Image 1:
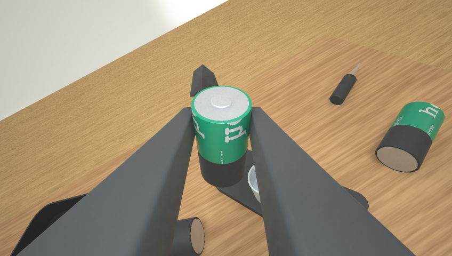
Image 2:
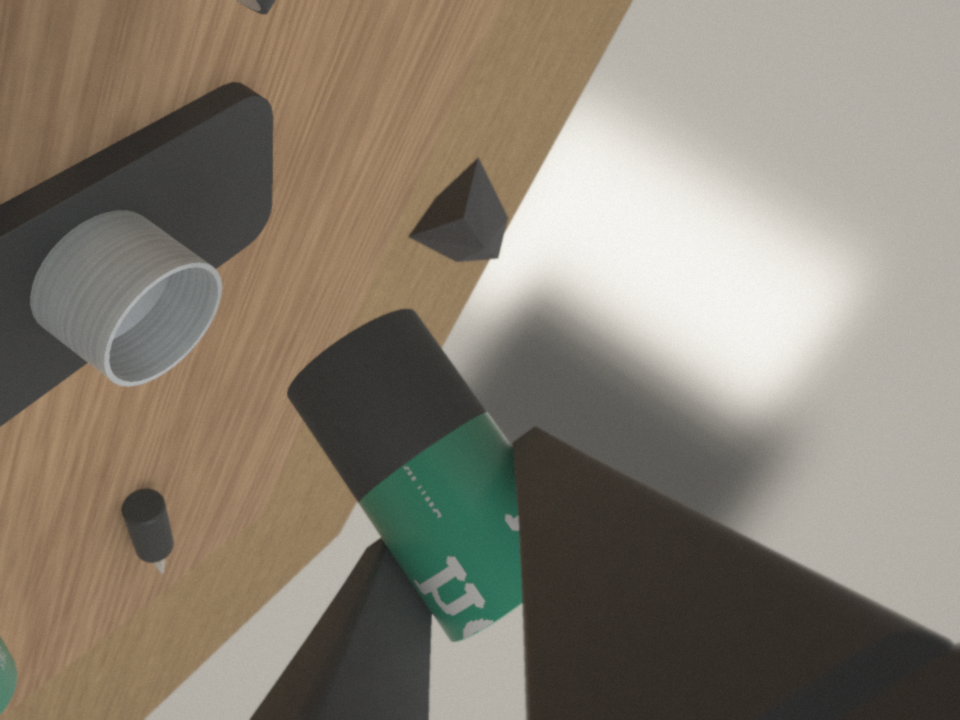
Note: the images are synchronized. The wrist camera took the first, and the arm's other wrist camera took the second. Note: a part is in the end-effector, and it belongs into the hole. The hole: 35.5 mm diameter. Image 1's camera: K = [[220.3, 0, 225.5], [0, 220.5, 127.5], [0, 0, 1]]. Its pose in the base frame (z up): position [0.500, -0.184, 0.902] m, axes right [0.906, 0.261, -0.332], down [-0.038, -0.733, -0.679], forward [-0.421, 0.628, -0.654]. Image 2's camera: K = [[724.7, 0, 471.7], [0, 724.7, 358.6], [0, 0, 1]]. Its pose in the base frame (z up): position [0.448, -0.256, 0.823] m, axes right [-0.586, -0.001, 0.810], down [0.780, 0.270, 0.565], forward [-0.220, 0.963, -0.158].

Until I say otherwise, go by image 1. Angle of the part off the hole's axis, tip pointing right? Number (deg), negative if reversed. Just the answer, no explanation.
-18.1
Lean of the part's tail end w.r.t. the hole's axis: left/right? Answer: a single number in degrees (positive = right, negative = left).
18.1
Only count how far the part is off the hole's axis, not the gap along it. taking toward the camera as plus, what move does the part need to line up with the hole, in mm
-12 mm
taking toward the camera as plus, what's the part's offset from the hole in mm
+12 mm
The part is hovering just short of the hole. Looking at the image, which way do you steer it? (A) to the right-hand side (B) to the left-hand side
A
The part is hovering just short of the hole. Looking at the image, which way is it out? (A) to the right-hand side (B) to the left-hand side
B
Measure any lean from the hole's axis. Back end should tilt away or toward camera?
away
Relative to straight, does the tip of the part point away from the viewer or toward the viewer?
away
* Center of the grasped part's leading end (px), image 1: (223, 167)
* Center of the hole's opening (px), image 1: (267, 175)
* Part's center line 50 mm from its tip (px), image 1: (221, 117)
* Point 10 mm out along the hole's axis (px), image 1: (265, 169)
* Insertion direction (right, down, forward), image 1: [0.33, 0.68, 0.65]
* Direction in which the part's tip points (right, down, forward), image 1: [0.00, 0.71, 0.70]
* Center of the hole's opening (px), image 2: (167, 325)
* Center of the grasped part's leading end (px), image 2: (352, 353)
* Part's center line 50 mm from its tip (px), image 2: (485, 547)
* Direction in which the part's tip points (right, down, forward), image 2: [-0.58, -0.80, 0.14]
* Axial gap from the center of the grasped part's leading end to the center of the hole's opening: 52 mm
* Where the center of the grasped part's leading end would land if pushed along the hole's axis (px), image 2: (174, 226)
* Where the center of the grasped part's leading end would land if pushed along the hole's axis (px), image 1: (242, 200)
